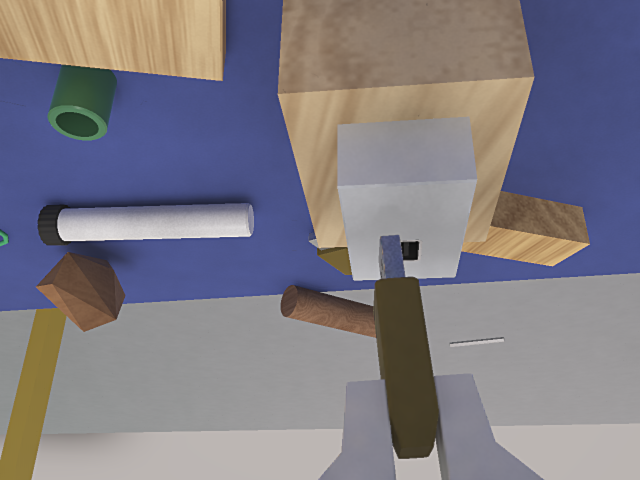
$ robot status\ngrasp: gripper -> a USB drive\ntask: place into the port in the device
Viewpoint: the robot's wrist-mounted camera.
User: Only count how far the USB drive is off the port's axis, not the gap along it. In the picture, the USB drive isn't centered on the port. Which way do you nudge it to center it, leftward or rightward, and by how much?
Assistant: Rightward, 5 mm
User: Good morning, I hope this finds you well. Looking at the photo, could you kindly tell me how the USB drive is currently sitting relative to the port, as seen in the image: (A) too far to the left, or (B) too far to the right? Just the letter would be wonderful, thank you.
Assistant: A
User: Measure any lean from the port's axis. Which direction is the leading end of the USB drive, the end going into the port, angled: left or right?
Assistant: left
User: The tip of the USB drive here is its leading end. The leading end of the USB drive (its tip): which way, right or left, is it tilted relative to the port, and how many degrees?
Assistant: Left, 4°
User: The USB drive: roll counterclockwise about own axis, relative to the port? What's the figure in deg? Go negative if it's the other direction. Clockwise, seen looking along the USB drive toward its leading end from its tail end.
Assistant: -3
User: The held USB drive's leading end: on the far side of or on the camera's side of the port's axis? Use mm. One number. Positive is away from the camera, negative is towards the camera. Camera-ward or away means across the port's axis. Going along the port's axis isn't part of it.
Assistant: -27
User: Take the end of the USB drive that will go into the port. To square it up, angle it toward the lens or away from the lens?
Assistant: Toward the lens
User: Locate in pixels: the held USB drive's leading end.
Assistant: x=388, y=247
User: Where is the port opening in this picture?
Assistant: x=409, y=251
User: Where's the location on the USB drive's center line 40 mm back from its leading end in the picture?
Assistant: x=411, y=420
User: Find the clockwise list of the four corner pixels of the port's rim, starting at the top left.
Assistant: x=400, y=241, x=419, y=240, x=417, y=259, x=400, y=260
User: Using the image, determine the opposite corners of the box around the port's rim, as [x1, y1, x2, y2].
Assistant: [400, 240, 419, 260]
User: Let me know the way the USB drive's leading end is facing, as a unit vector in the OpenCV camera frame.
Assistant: [-0.05, -0.86, 0.51]
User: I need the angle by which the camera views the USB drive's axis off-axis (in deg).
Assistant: 61°
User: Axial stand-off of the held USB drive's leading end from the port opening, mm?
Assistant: 12 mm
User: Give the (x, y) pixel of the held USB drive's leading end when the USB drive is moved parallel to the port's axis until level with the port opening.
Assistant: x=386, y=205
